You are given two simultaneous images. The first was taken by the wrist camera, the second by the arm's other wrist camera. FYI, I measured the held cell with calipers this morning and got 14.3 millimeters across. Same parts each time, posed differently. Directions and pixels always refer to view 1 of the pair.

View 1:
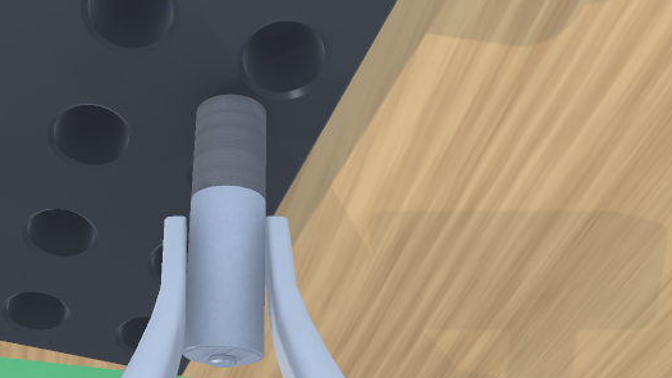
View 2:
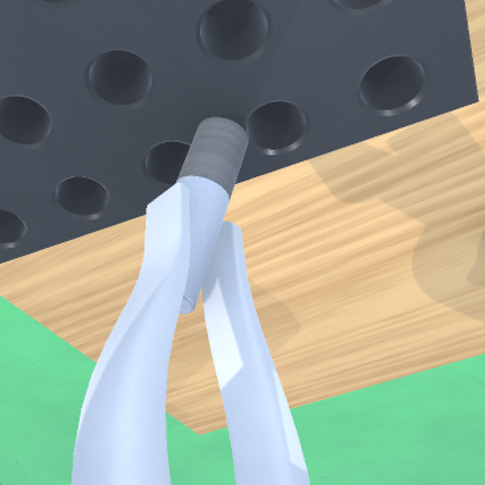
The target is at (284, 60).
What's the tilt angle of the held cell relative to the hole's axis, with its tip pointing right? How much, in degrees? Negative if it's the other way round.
+6
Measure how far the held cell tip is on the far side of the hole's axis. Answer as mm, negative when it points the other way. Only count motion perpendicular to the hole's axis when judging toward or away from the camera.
+9.1
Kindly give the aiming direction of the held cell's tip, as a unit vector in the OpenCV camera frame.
[0.05, -0.89, 0.46]

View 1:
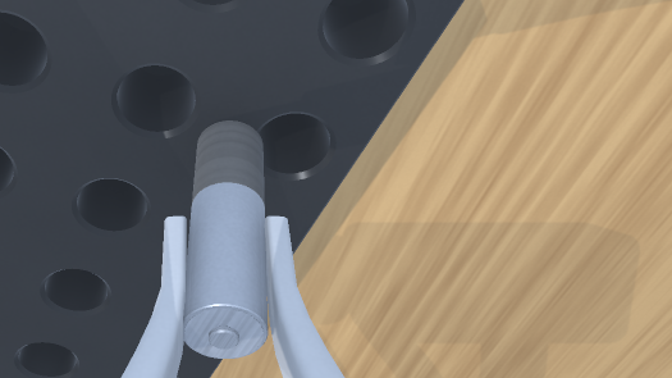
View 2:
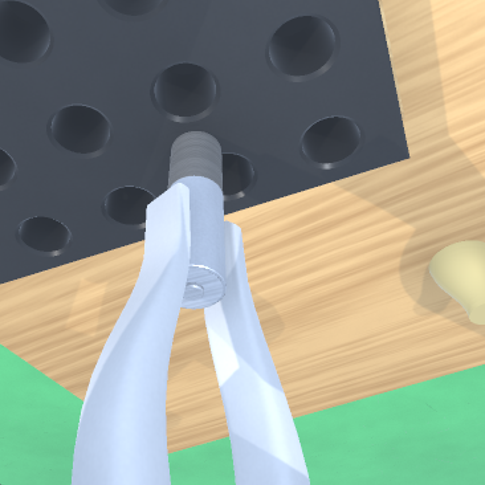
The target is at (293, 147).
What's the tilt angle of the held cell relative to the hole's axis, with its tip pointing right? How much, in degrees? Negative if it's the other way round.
+3
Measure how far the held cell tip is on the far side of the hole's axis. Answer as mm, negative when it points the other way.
-2.7
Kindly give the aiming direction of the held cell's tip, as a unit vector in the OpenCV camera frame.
[0.05, -0.64, 0.76]

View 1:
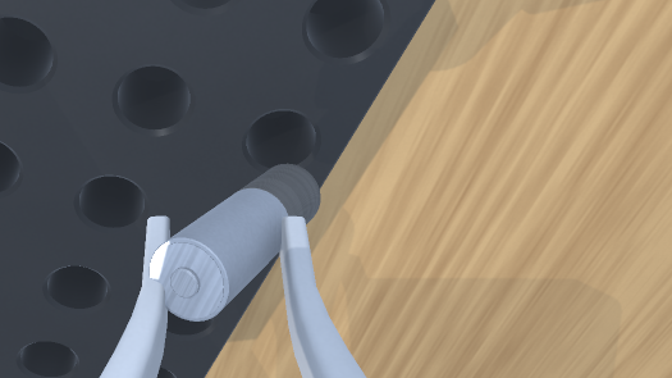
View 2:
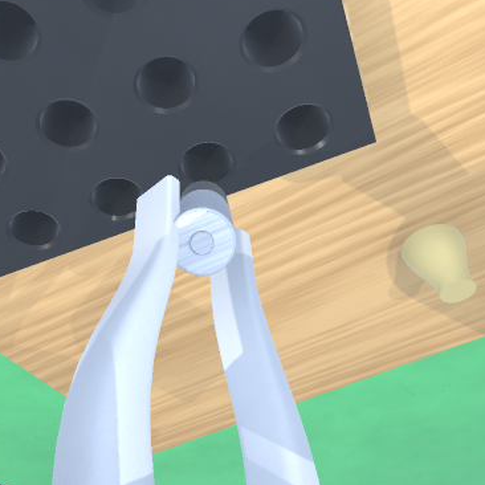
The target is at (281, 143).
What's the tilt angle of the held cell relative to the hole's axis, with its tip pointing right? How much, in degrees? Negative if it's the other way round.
+22
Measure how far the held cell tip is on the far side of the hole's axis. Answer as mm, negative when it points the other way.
+3.8
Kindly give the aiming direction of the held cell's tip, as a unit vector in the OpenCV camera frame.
[0.44, -0.25, 0.86]

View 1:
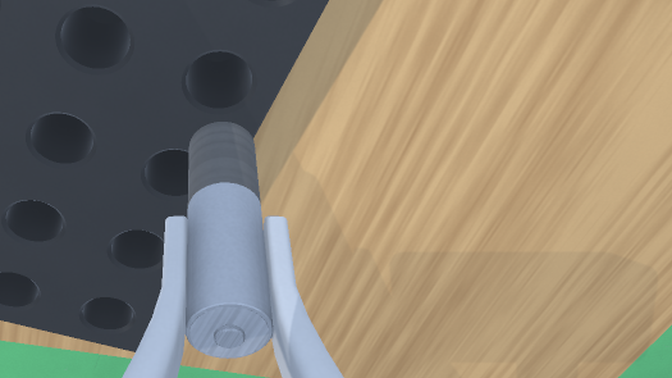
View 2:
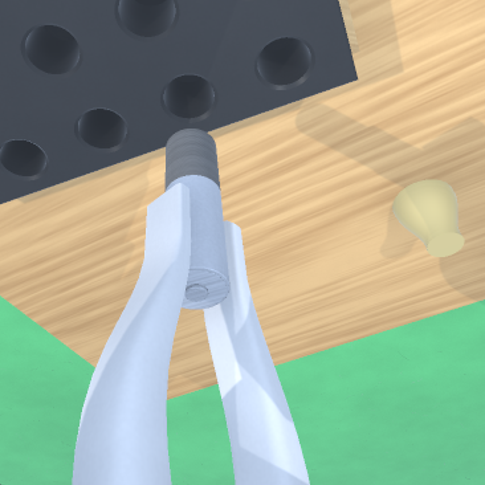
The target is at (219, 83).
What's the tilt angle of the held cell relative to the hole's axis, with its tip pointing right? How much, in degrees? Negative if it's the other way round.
0
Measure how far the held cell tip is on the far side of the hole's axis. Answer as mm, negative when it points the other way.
0.0
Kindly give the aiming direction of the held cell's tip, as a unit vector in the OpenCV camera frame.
[0.00, -0.63, 0.77]
